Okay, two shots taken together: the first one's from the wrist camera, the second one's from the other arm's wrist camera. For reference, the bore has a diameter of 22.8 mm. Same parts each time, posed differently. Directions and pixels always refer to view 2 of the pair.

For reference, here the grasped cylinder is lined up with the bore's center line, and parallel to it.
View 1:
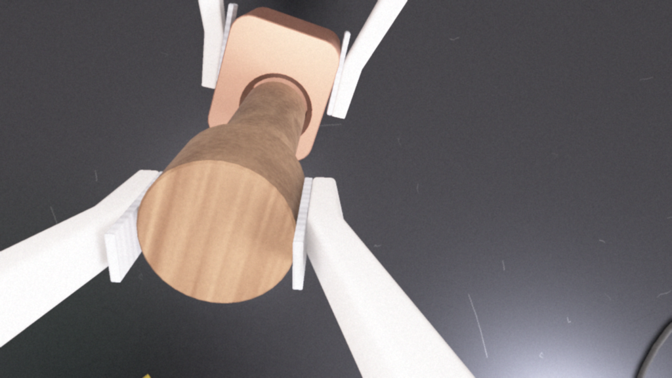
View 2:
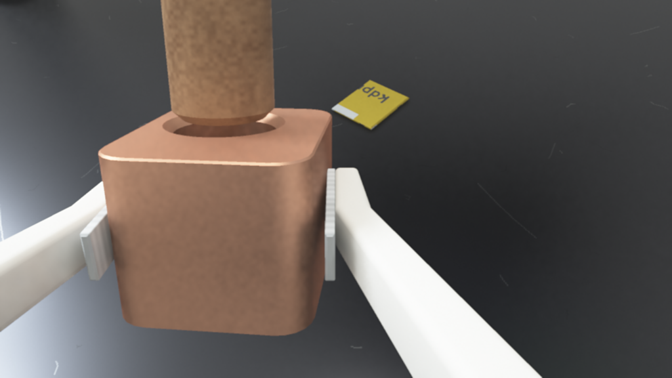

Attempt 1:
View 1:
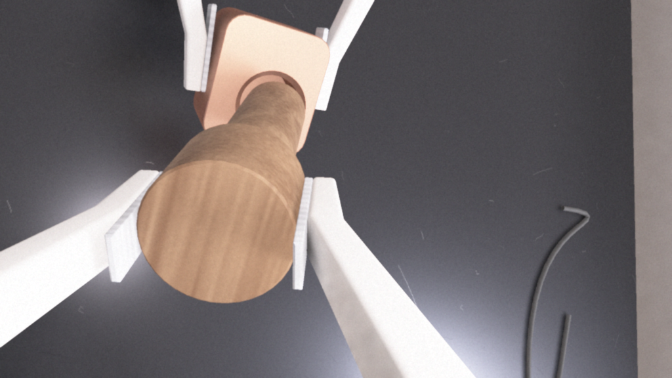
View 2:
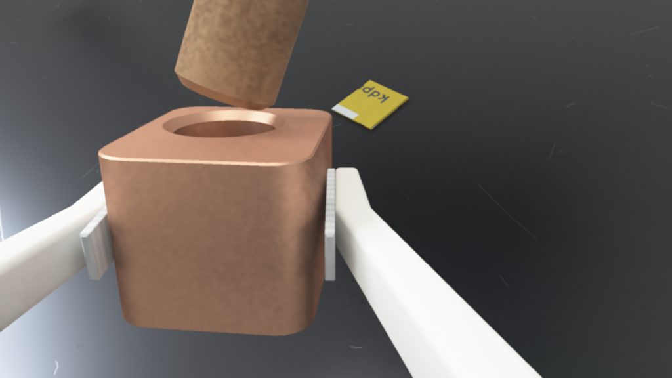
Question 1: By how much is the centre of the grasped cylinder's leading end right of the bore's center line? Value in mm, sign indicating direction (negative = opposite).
0.0

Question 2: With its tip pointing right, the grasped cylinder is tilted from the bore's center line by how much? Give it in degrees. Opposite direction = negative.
-20

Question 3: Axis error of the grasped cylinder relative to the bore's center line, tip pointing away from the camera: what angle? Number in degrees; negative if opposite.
-1

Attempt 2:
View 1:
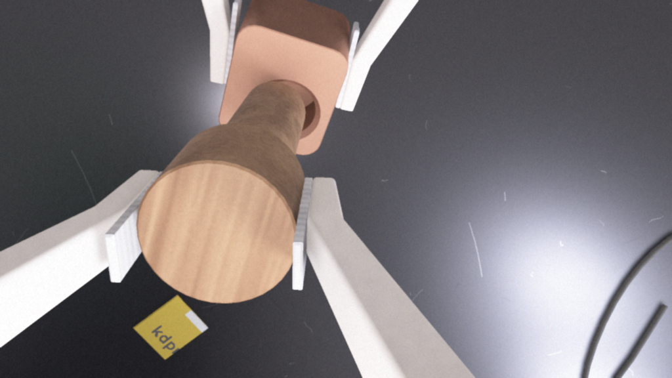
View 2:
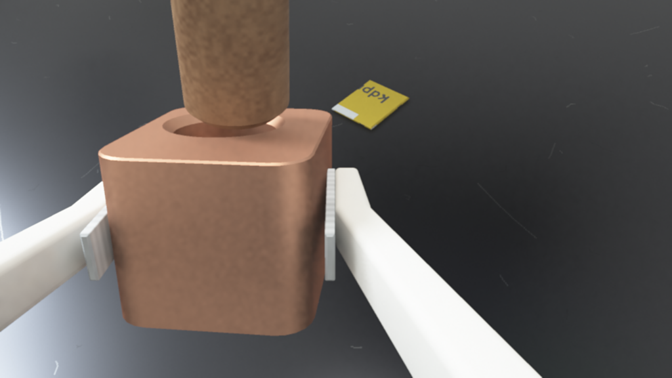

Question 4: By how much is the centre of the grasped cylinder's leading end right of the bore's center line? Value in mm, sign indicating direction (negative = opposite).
3.0

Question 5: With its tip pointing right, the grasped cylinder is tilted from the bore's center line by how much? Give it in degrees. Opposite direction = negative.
1

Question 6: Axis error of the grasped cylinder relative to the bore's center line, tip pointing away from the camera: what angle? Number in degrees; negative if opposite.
17
